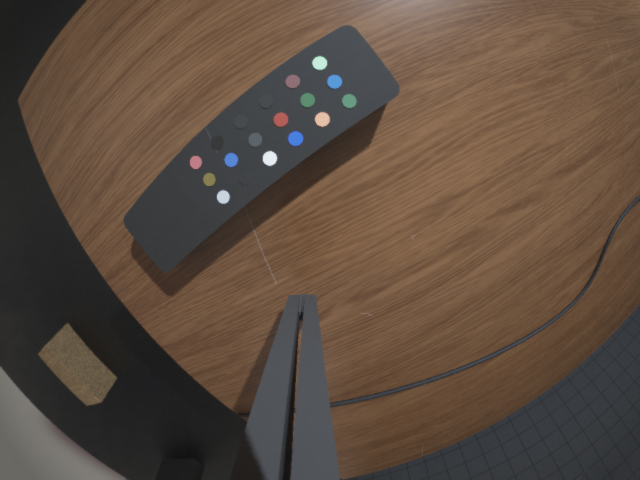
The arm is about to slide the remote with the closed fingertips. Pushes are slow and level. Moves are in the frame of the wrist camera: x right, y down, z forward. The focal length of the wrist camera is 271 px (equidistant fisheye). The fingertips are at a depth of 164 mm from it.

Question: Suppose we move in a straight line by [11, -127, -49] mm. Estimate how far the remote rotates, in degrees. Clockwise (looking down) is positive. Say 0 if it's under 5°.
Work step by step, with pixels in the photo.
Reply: The push goes from [302, 298] to [319, 58].
In the photo, it goes mostly up.
The center of mass is at [241, 153].
The push's line passes right of the center of mass.
Pushing up, right of the center of mass, turns it counterclockwise.
Answer: -24

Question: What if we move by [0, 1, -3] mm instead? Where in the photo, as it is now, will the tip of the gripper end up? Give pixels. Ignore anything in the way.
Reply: [302, 301]

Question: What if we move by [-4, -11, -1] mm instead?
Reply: [295, 281]
